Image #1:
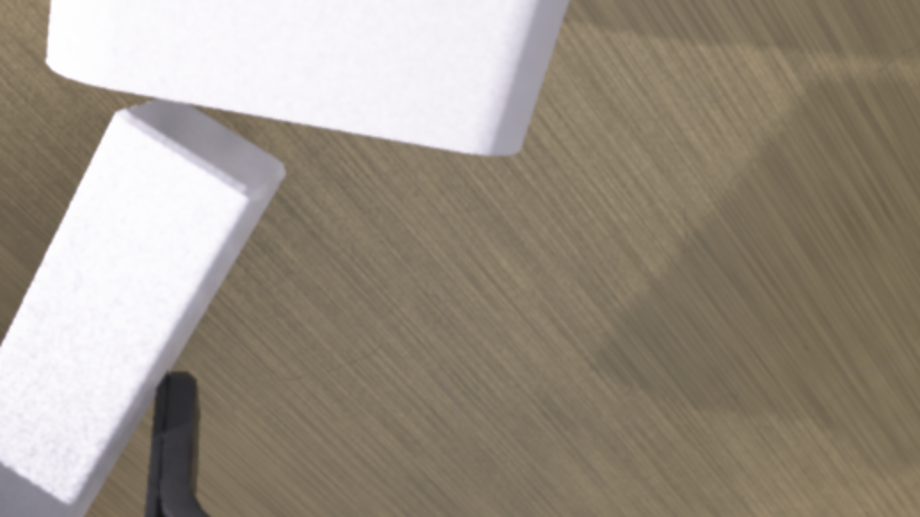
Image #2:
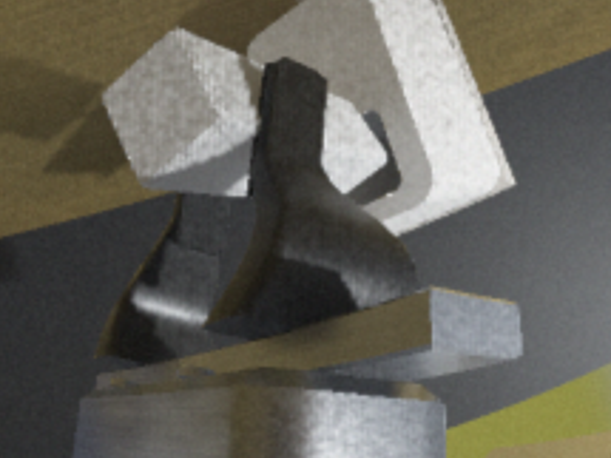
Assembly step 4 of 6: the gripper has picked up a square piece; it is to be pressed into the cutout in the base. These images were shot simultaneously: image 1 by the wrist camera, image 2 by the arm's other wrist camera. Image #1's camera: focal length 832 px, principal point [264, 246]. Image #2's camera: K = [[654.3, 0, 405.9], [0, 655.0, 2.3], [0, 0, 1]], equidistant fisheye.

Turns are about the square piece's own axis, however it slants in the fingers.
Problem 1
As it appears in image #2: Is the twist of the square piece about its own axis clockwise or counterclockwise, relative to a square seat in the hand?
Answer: counterclockwise

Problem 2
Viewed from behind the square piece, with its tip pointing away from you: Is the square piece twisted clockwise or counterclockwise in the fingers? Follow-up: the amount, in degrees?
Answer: counterclockwise, 14.9°

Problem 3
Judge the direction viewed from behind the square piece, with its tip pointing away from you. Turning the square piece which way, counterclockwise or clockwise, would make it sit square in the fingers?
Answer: clockwise
